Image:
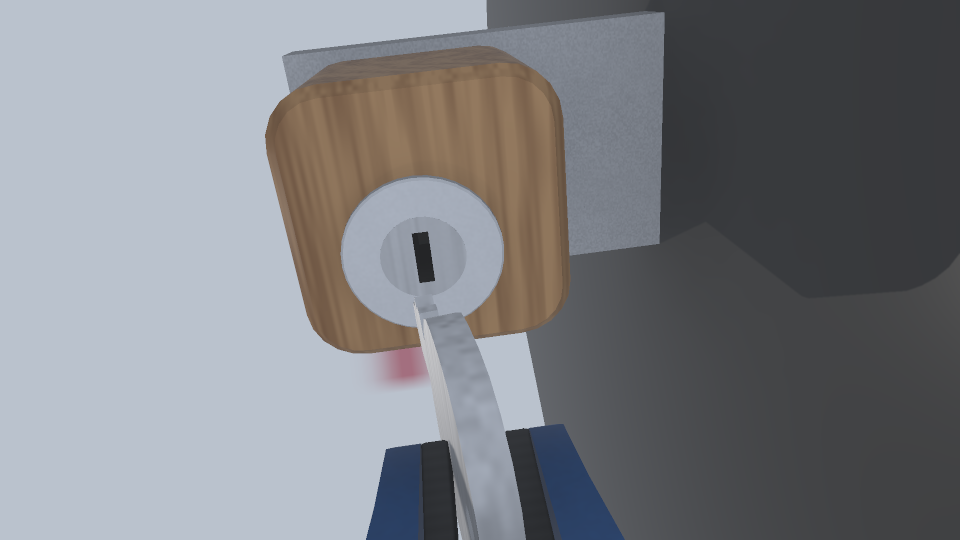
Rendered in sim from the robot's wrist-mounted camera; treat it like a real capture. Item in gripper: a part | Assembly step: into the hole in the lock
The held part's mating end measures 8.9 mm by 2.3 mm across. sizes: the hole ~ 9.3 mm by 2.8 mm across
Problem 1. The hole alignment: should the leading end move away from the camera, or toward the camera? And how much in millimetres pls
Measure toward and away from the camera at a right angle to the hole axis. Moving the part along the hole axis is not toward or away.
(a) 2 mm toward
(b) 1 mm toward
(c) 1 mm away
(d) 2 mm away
d

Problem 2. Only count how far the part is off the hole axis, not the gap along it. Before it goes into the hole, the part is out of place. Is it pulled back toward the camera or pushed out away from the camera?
Pulled back

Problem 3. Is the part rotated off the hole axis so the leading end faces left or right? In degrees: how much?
8° left

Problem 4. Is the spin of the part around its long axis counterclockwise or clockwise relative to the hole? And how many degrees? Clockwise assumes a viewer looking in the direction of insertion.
0°

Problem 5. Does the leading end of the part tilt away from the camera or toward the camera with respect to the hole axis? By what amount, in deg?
1° away
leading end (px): [422, 309]
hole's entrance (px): [423, 257]
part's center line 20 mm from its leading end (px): [448, 391]
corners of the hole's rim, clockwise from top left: [411, 233], [427, 231], [435, 280], [419, 283]
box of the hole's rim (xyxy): [411, 231, 435, 283]
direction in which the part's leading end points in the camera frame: [-0.22, -0.38, 0.90]
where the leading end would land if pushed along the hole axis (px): [421, 247]
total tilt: 8°
